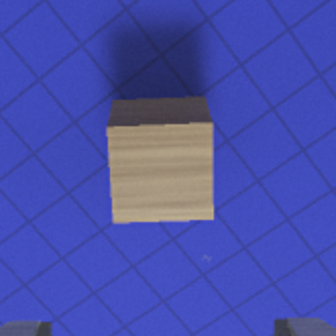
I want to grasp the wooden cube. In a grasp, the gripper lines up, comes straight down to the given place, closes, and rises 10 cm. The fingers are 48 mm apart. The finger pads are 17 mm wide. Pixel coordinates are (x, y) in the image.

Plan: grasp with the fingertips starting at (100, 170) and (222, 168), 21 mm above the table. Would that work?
Yes
